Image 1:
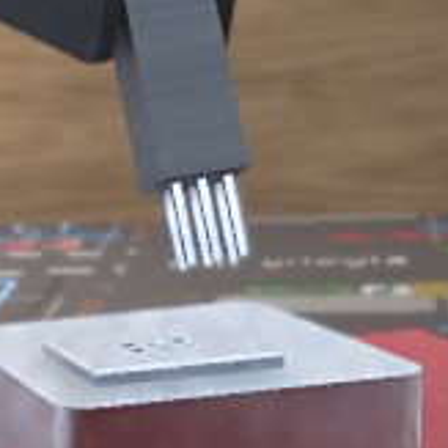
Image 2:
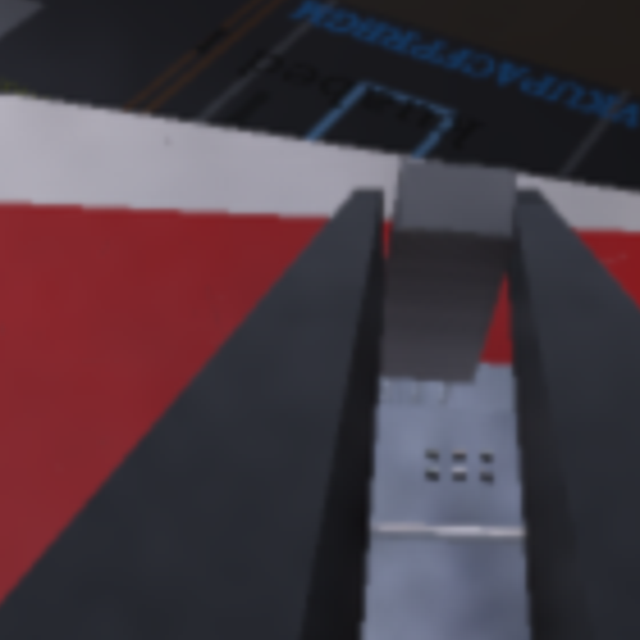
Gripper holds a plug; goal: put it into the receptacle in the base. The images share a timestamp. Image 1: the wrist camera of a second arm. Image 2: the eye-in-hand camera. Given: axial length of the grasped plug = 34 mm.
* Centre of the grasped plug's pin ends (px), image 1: [211, 262]
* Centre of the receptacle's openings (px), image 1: [159, 345]
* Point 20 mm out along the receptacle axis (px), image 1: [157, 137]
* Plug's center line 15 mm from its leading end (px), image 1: [180, 111]
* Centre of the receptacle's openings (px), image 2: [459, 465]
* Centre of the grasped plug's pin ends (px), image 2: [415, 386]
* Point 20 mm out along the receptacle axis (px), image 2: [473, 306]
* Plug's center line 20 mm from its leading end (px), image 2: [438, 285]
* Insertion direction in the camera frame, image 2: [-0.05, 0.76, 0.65]
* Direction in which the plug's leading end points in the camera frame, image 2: [-0.11, 0.47, 0.88]
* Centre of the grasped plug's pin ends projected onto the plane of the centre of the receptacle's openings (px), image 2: [412, 446]
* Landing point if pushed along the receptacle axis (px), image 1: [211, 344]
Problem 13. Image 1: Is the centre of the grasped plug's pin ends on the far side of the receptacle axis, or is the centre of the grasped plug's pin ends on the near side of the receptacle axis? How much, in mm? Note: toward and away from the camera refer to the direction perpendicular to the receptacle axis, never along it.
0 mm
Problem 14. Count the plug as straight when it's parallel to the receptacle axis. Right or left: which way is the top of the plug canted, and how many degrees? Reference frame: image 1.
Left, 11 degrees
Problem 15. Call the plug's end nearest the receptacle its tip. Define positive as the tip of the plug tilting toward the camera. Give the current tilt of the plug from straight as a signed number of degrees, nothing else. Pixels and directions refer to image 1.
19
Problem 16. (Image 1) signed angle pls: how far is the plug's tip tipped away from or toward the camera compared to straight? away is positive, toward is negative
-19°
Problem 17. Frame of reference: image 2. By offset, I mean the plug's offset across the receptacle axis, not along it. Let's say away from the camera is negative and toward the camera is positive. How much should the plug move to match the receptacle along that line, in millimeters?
+2 mm
